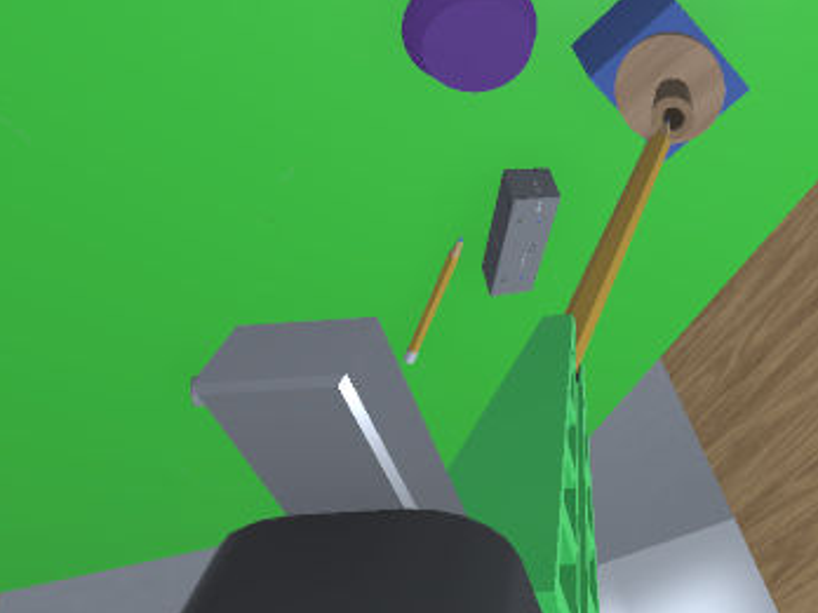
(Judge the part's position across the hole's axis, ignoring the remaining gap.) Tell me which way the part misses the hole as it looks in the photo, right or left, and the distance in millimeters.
Left, 1.3 millimeters
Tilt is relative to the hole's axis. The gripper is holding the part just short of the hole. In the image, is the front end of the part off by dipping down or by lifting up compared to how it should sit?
up
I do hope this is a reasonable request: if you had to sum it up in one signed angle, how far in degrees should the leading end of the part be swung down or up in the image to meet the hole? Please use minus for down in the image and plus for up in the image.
-16.3°
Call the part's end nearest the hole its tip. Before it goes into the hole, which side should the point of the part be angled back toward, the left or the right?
It should be angled back toward the left.
